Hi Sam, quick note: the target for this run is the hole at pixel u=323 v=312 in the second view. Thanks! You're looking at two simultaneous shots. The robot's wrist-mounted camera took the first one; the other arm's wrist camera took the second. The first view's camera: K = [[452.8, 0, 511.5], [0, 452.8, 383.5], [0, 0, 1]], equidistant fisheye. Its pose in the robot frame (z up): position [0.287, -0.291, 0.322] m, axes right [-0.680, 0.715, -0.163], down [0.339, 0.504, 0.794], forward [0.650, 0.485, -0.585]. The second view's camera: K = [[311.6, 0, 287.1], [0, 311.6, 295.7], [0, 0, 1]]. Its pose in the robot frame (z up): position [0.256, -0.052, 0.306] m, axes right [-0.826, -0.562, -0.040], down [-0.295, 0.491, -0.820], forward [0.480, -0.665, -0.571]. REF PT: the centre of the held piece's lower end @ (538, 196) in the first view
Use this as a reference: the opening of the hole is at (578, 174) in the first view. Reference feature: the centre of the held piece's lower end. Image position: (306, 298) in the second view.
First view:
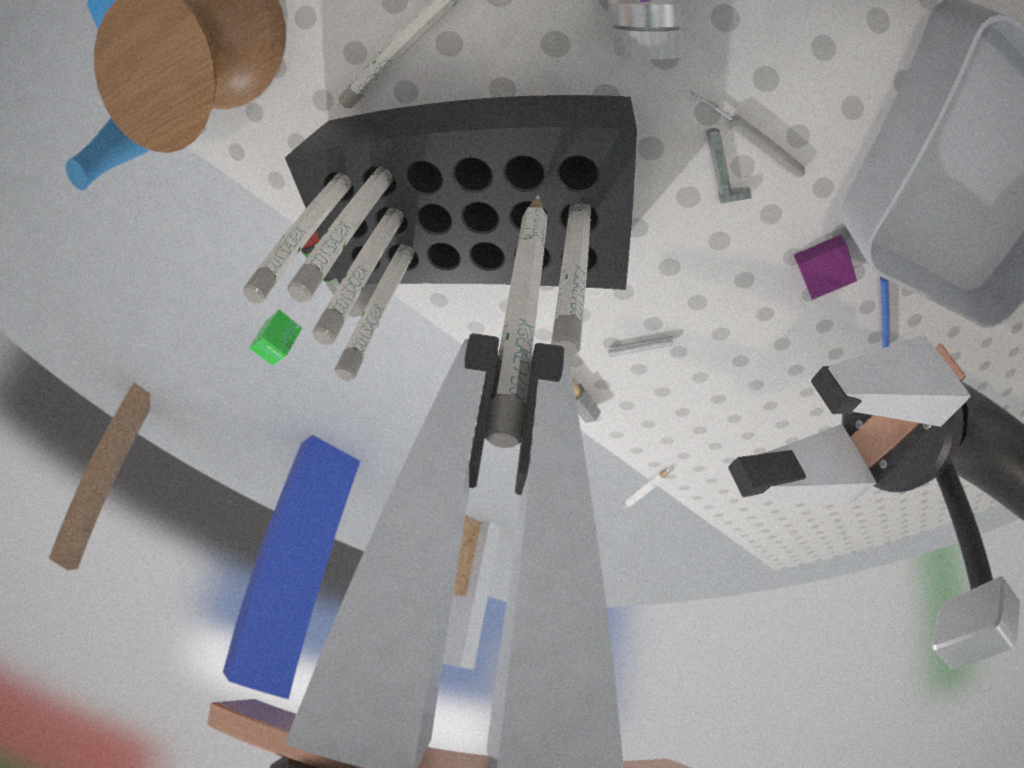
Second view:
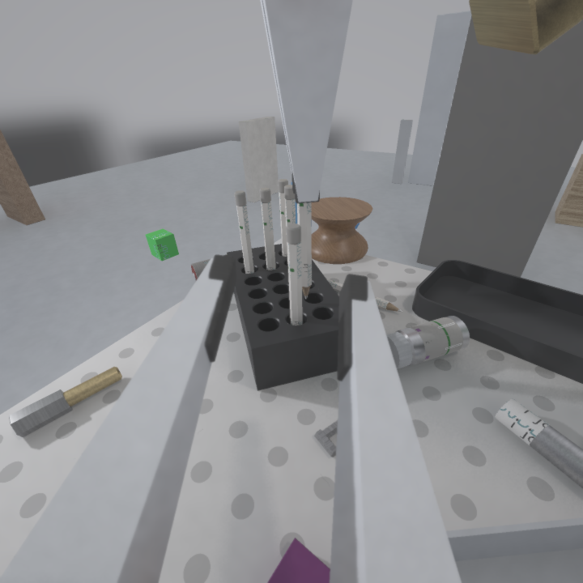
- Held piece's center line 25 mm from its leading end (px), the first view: (533, 229)
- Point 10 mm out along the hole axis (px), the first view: (577, 184)
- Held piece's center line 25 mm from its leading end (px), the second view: (305, 274)
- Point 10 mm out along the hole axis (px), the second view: (323, 302)
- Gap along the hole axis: 4 mm
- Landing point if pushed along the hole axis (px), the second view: (306, 303)
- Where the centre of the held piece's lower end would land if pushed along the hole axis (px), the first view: (539, 191)
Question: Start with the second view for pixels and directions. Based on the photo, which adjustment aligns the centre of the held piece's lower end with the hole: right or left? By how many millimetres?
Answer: 14 mm right
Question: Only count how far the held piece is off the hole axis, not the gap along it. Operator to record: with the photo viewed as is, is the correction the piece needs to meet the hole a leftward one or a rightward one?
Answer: Rightward
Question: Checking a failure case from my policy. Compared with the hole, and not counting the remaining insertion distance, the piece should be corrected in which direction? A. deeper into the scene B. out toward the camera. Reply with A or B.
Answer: B
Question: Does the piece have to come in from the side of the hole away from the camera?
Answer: Yes
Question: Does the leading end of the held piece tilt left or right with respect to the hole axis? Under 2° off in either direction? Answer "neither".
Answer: neither
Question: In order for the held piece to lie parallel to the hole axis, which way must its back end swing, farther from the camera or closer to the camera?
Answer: Farther
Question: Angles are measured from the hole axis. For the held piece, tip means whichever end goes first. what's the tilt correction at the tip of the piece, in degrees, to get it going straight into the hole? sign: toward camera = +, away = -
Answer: +3°
